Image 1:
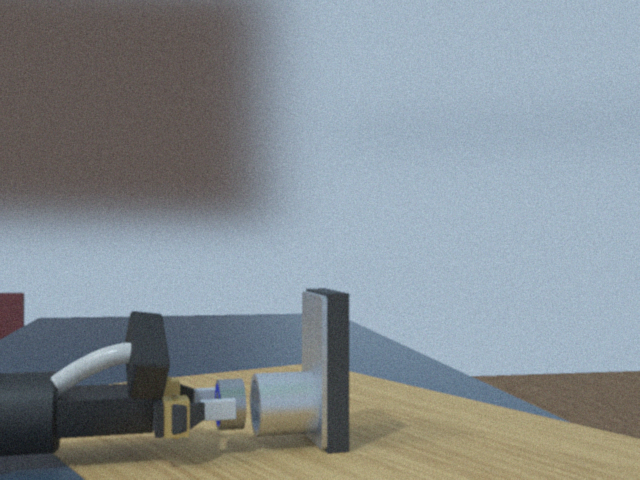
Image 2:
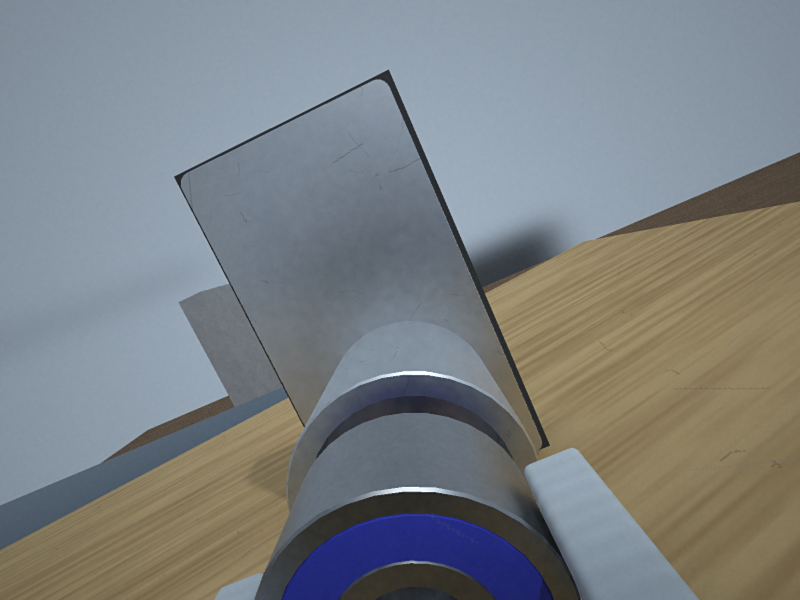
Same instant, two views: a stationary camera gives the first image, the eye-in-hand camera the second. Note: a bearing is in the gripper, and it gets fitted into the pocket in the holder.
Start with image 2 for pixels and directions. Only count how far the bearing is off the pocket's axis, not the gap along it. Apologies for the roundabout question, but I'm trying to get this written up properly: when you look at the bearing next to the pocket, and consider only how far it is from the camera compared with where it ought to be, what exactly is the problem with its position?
It's too close to the camera
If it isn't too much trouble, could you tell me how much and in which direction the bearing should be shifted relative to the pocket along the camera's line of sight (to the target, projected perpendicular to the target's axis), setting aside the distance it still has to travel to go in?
2 mm away from the camera
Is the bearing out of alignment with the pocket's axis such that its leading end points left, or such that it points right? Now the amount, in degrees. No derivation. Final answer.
0°
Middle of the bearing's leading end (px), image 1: (242, 403)
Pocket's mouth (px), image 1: (254, 405)
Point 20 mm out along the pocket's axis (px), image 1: (228, 406)
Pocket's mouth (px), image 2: (414, 496)
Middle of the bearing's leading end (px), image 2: (414, 525)
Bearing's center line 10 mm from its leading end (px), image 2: (415, 579)
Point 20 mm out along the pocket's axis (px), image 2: (417, 593)
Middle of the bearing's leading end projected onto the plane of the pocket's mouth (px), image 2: (413, 487)
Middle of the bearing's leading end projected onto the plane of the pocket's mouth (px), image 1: (255, 403)
